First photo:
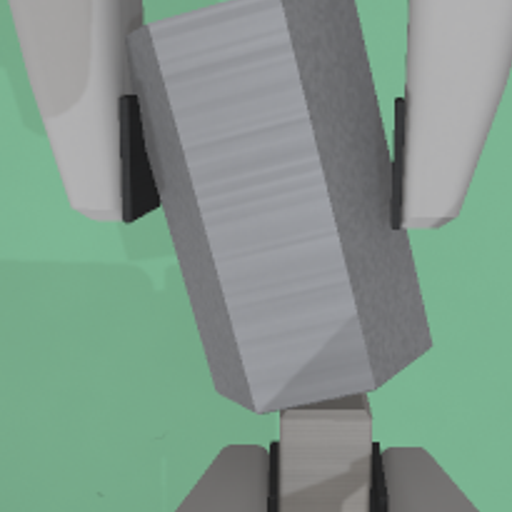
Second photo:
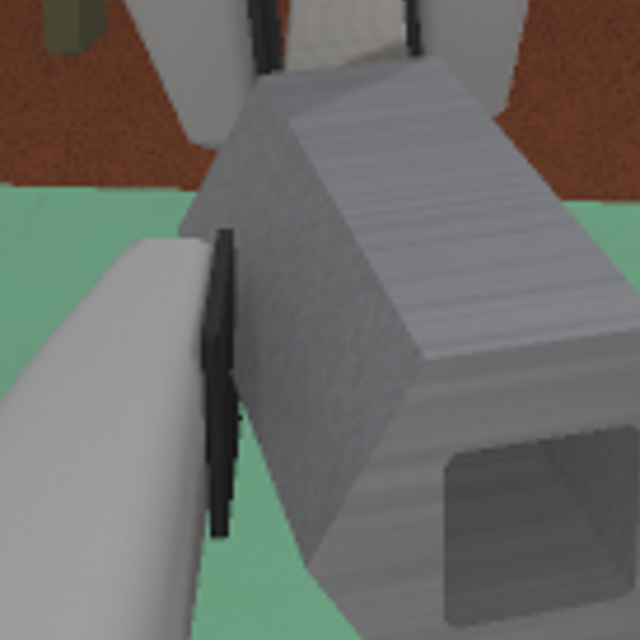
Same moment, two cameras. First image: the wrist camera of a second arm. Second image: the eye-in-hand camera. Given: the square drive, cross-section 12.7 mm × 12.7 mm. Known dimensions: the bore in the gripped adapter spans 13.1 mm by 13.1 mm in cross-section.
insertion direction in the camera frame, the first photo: [-0.01, 0.96, 0.27]

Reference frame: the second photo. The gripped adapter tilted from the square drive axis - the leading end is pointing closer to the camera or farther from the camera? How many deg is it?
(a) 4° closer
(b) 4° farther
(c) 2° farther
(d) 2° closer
c

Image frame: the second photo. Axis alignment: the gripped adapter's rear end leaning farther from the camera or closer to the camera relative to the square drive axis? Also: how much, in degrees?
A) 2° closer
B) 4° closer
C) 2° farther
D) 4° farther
A

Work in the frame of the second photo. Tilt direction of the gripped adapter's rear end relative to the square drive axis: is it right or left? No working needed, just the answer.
right
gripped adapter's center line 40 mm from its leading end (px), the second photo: (499, 453)
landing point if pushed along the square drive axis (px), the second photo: (353, 185)
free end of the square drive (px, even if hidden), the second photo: (350, 201)

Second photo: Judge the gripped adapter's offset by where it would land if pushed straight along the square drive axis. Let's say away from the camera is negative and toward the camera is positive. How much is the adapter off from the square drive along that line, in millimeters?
+1.6 mm

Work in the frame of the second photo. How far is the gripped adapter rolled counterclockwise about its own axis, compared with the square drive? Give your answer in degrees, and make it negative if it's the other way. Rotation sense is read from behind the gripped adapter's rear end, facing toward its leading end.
-5

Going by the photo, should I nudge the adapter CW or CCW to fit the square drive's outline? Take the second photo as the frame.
Nudge it 5° CCW.
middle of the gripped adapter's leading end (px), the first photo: (323, 371)
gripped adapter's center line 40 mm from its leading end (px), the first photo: (248, 80)
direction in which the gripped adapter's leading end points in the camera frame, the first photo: [0.25, 0.93, 0.26]
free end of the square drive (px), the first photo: (325, 397)
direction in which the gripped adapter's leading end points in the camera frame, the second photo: [-0.27, -0.34, 0.90]
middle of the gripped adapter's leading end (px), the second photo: (352, 207)
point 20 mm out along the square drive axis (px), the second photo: (347, 315)
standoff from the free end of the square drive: 4.3 mm
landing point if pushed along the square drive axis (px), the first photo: (322, 401)
